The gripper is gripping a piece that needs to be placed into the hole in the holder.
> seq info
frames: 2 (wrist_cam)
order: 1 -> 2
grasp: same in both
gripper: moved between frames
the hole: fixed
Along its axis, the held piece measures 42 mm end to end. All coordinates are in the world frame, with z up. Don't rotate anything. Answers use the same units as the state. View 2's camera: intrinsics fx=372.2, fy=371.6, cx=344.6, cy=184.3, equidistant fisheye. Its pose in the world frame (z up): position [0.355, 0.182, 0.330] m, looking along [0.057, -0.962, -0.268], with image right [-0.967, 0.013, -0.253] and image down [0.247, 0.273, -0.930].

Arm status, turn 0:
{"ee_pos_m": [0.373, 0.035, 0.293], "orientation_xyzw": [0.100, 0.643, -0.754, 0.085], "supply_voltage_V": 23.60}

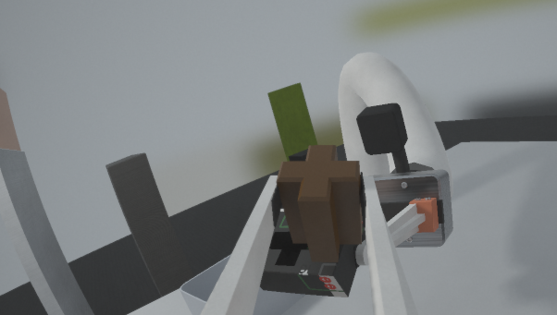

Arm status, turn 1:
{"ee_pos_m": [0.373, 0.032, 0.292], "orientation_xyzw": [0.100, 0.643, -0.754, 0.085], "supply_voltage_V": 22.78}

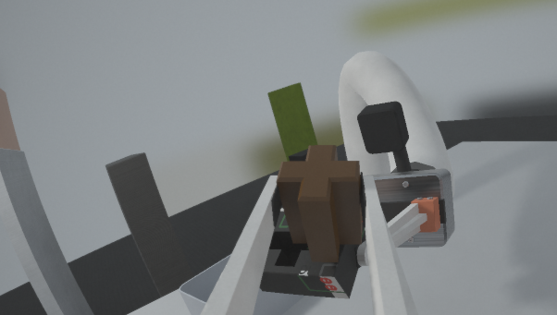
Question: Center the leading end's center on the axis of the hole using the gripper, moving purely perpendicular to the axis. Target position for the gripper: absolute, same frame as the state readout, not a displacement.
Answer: [0.392, 0.023, 0.293]
